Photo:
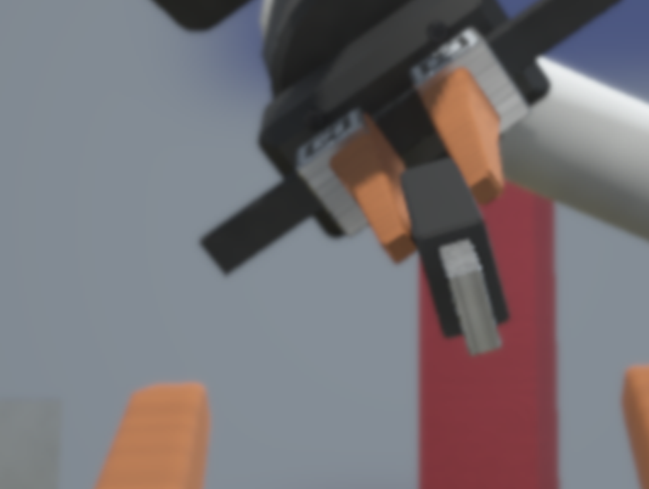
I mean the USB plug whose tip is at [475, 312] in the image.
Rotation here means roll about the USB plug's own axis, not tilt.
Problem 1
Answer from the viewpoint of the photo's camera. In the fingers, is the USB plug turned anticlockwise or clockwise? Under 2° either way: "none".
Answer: Clockwise
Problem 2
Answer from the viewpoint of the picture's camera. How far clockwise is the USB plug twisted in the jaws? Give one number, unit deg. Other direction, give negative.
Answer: 19
